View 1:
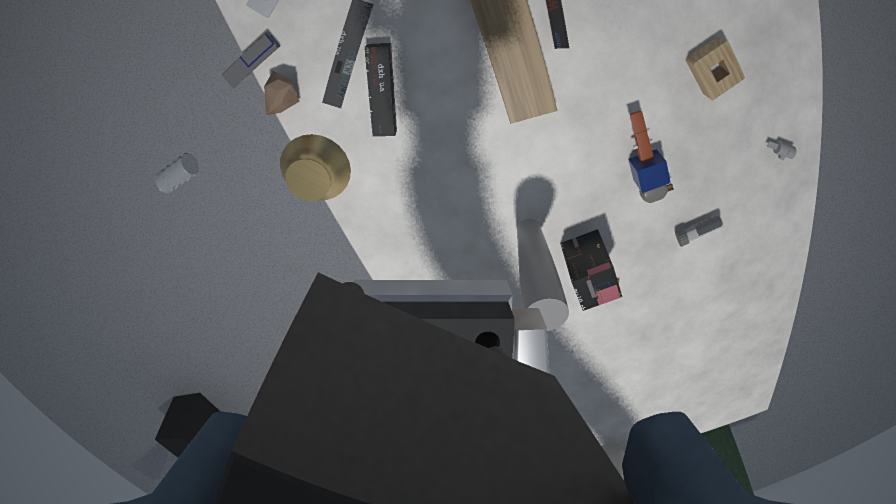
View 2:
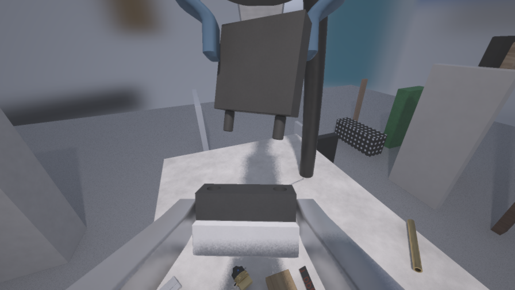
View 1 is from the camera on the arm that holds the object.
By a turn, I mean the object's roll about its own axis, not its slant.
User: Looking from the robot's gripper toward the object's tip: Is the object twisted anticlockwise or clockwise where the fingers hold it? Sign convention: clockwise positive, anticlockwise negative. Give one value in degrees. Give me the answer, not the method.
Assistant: +28
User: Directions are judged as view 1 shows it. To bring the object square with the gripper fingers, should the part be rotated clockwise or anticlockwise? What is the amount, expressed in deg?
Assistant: anticlockwise, 28°
